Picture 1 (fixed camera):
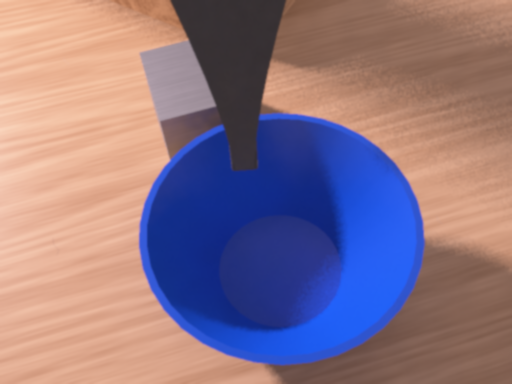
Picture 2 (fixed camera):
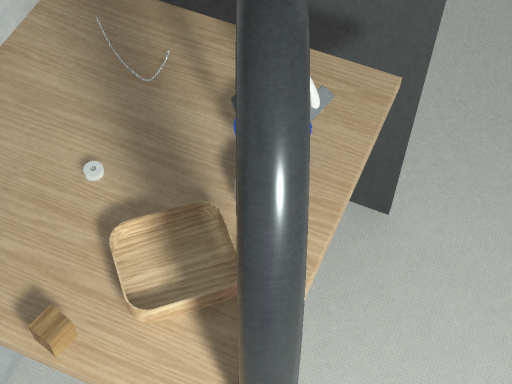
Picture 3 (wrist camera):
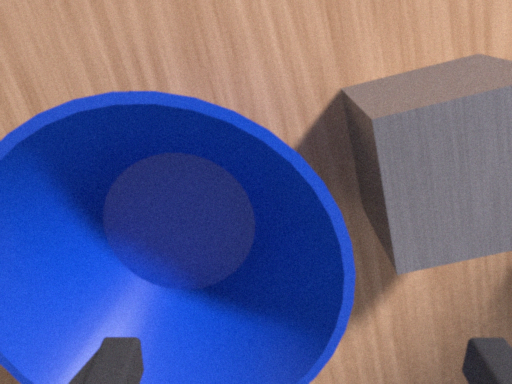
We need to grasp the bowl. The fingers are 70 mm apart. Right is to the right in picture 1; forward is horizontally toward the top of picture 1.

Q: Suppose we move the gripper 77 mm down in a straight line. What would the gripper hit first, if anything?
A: The solid steel cube
